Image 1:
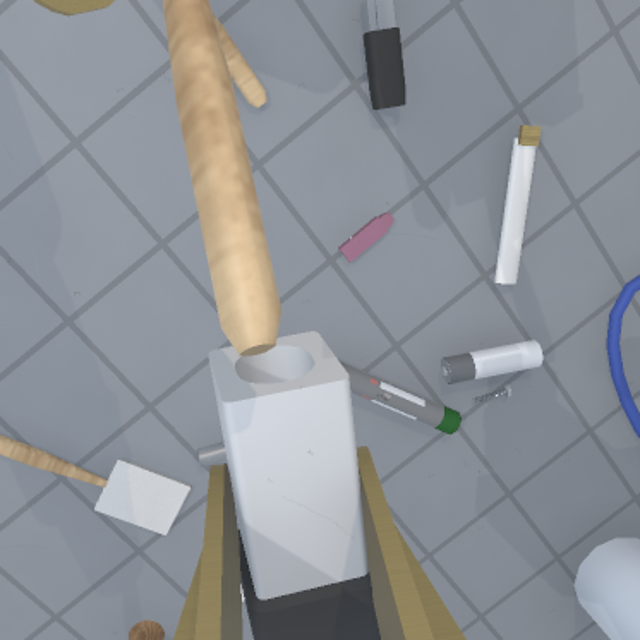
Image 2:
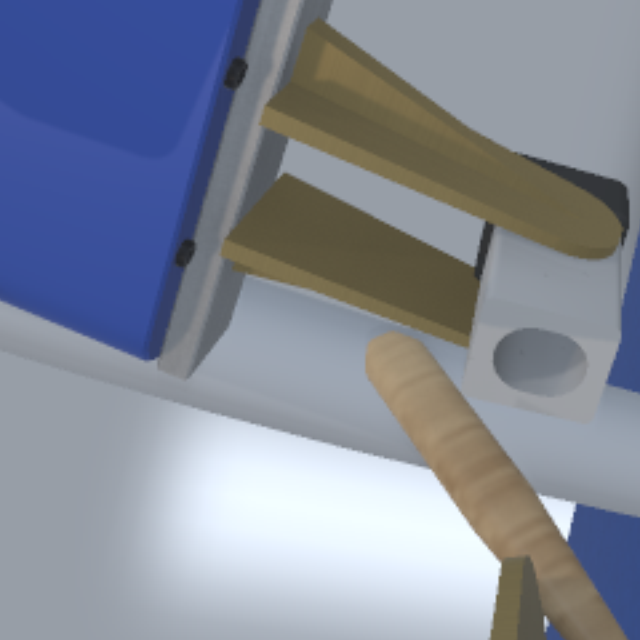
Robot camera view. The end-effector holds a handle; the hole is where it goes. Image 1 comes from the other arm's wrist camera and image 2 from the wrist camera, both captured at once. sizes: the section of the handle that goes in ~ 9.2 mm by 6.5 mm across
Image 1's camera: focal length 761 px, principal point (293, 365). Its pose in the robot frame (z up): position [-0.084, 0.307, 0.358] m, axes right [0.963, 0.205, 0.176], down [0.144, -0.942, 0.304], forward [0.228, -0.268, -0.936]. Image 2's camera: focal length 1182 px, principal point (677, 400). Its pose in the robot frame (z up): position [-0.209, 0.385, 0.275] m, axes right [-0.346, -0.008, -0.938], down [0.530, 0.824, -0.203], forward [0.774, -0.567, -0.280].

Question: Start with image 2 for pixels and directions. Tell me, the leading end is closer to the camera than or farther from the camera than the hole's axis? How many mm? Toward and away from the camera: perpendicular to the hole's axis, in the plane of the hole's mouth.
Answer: Closer, 6 mm
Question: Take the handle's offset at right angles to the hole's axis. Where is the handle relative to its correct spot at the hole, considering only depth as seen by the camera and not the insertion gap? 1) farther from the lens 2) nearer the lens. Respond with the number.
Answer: 2
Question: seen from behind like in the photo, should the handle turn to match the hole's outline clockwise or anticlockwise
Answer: clockwise
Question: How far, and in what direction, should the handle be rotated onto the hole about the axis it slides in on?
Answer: 22.6 degrees clockwise
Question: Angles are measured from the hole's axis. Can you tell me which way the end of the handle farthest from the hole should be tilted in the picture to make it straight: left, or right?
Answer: Left
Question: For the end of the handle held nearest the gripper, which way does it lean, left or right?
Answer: right
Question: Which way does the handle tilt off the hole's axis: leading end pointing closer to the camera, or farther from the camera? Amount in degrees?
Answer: Closer, 2.8 degrees
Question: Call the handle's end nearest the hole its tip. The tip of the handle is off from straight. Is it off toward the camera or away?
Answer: toward
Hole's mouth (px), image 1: (274, 363)
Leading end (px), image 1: (257, 350)
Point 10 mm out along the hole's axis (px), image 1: (265, 304)
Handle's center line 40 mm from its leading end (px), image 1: (197, 61)
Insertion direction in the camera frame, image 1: [0.12, 0.91, 0.39]
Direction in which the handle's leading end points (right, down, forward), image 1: [0.21, 0.96, -0.18]
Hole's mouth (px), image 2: (540, 363)
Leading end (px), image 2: (384, 344)
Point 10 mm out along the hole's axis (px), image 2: (537, 399)
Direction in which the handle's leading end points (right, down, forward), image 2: [-0.56, -0.61, 0.55]
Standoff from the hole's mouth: 12 mm
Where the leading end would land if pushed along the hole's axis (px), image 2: (396, 300)
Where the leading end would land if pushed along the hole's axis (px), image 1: (270, 436)
